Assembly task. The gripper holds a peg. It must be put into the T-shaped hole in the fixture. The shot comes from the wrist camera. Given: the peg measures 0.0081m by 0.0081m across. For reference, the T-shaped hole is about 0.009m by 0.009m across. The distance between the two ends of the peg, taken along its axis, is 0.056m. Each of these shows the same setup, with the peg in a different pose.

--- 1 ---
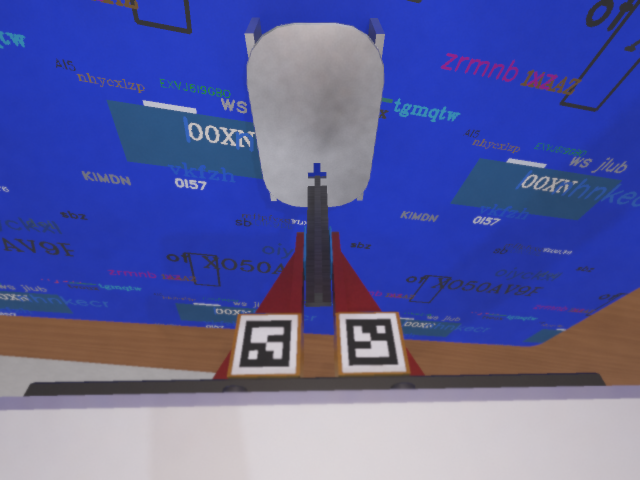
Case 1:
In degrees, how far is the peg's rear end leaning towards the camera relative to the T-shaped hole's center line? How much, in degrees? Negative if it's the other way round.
0.0
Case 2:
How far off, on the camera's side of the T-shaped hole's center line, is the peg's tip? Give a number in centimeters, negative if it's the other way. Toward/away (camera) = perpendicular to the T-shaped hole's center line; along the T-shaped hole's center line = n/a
0.7
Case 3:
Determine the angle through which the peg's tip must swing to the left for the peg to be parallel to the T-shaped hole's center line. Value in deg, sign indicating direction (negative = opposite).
0.0
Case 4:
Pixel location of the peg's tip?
(317, 183)
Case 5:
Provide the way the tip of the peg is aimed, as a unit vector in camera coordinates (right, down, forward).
[-0.02, -0.75, 0.66]
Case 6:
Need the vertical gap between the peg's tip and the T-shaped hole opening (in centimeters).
1.7 cm

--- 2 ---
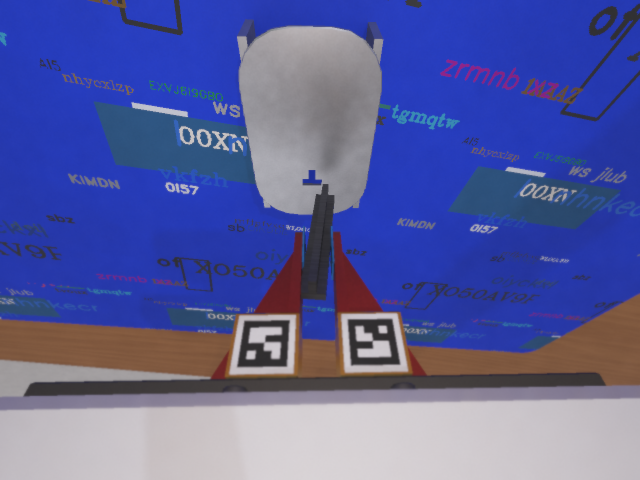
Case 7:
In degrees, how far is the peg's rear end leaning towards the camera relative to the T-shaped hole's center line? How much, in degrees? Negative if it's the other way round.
9.3
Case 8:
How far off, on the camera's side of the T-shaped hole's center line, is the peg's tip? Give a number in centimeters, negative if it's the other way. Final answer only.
0.1
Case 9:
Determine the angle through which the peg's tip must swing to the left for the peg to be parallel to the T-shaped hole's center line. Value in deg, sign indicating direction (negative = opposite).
5.3
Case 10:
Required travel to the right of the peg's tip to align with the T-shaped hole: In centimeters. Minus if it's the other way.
-0.6
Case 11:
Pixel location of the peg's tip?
(325, 192)
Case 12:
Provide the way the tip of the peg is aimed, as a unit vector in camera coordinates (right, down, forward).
[0.07, -0.63, 0.77]
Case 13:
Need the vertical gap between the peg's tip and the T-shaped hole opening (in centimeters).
1.2 cm

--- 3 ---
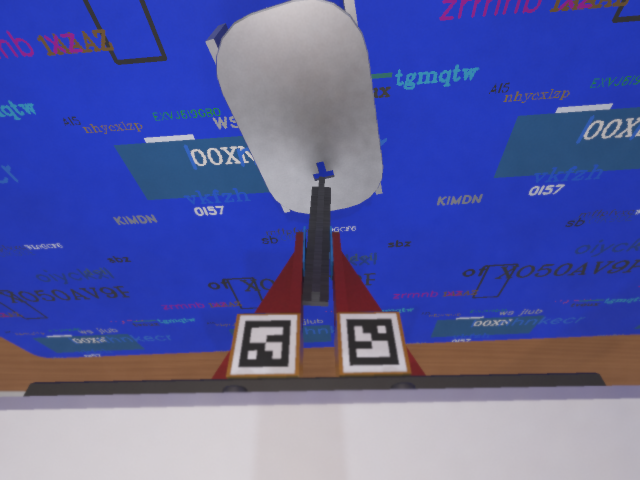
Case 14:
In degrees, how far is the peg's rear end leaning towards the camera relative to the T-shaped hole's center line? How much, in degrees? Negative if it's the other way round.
-0.7
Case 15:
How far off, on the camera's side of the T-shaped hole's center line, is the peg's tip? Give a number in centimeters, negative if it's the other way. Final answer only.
-0.3
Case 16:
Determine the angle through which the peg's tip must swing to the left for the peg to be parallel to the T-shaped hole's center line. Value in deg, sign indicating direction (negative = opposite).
2.3
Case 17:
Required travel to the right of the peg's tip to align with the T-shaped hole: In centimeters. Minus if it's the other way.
0.0
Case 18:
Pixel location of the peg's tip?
(321, 184)
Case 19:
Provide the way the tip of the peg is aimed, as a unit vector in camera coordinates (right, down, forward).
[0.03, -0.74, 0.68]
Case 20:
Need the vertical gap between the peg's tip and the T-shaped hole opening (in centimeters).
0.6 cm

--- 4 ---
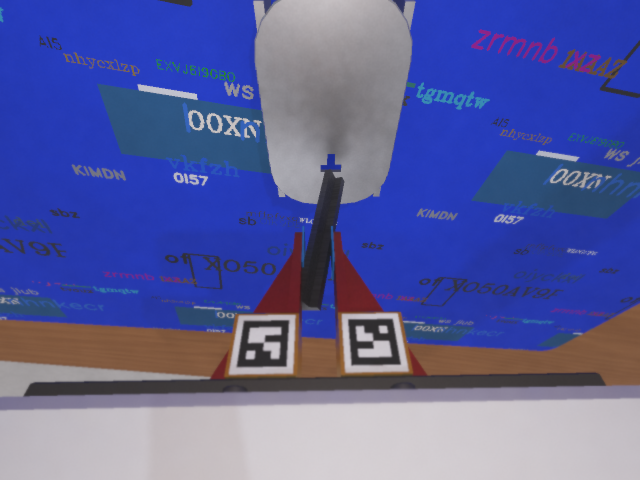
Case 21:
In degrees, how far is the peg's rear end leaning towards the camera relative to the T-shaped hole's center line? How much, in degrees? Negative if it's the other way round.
-8.6
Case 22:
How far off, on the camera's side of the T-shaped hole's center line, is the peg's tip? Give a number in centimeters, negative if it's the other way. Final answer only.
0.0
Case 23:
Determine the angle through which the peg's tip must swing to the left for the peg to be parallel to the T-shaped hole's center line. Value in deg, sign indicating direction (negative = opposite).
11.6
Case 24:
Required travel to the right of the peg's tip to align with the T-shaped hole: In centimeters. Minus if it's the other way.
0.0
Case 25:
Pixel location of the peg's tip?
(331, 176)
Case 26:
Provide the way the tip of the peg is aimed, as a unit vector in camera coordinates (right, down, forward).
[0.17, -0.84, 0.52]
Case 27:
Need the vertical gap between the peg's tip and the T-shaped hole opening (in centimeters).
0.9 cm

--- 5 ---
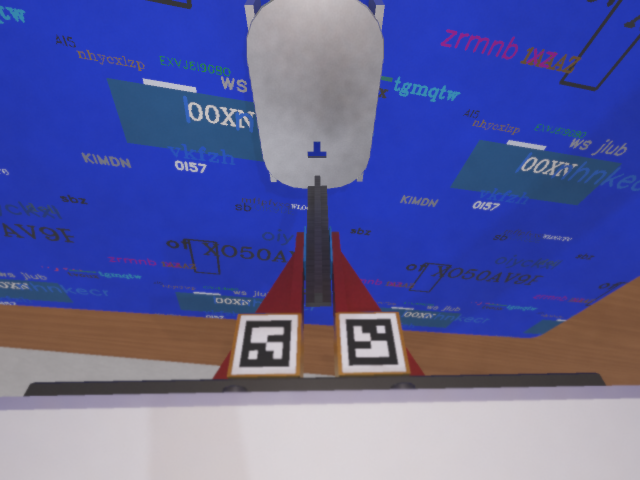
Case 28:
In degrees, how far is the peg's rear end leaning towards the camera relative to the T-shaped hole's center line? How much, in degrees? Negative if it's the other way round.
0.0
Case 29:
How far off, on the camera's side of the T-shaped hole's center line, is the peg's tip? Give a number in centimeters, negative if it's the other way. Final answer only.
0.0
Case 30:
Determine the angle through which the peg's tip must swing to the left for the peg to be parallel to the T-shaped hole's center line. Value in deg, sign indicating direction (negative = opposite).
0.0
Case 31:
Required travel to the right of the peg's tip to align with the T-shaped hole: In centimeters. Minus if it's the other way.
0.0
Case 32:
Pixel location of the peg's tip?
(317, 183)
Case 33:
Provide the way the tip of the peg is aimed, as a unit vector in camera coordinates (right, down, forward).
[-0.02, -0.75, 0.66]
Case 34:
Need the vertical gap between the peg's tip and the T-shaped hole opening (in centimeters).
2.5 cm

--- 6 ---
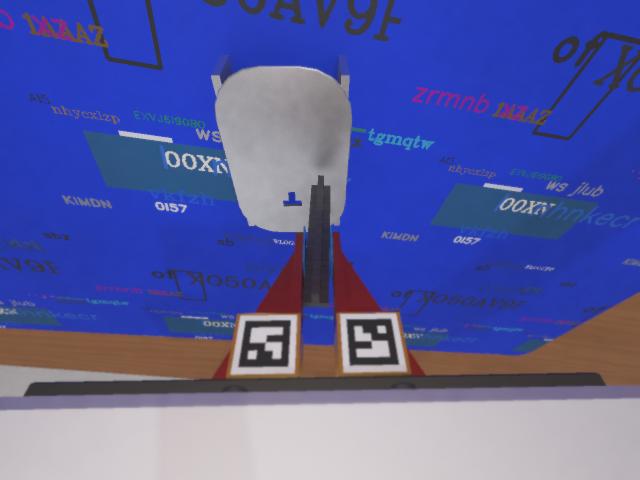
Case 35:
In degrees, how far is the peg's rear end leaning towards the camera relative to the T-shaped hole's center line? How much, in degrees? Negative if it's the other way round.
-0.3
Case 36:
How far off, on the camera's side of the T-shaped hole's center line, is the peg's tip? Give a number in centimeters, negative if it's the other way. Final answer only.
1.8
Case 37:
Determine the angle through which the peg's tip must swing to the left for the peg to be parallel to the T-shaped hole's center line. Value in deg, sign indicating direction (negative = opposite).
2.5
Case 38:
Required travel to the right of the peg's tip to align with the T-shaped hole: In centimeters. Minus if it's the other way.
-1.3
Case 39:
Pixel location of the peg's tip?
(321, 183)
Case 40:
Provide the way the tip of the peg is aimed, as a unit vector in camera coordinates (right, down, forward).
[0.02, -0.76, 0.65]
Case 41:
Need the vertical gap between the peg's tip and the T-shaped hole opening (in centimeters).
0.9 cm

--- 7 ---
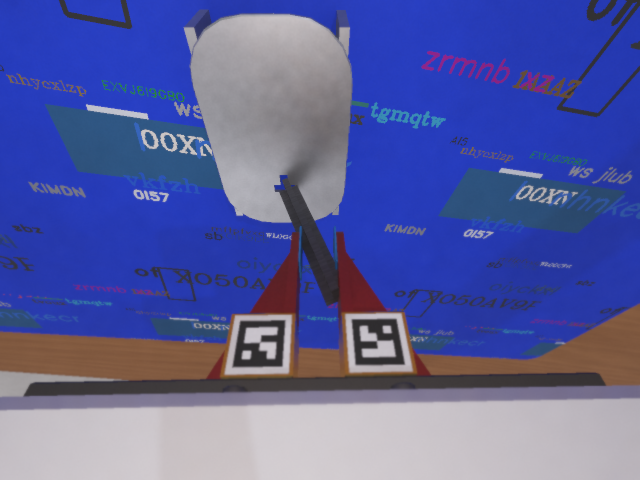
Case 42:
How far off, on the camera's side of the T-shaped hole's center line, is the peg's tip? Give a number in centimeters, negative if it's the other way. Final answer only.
0.0
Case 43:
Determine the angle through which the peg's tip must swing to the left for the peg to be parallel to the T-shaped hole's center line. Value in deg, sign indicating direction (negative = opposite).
-18.9
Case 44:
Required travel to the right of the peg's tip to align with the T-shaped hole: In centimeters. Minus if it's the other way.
-0.1
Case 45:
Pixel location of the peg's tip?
(287, 186)
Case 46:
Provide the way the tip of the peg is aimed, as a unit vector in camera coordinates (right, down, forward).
[-0.35, -0.70, 0.62]
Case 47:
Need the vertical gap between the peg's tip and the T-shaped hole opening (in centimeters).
0.2 cm

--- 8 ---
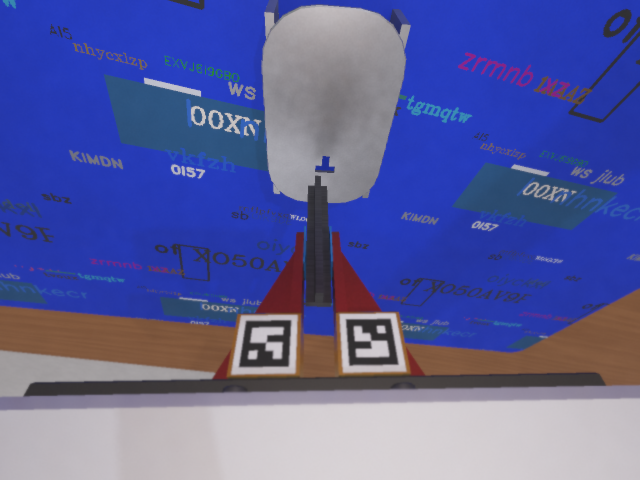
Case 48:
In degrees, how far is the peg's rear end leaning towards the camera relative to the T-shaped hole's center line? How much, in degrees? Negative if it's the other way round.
0.0
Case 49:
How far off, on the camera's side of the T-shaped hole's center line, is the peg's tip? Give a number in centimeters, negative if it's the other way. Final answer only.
0.2
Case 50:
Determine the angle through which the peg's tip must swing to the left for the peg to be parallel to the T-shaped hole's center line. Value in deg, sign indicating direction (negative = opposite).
0.0
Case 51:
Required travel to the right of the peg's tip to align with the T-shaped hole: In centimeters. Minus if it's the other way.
0.4
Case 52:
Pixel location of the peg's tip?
(317, 183)
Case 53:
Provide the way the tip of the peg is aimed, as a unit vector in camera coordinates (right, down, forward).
[-0.02, -0.75, 0.66]
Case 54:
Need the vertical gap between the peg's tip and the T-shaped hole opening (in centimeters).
1.5 cm
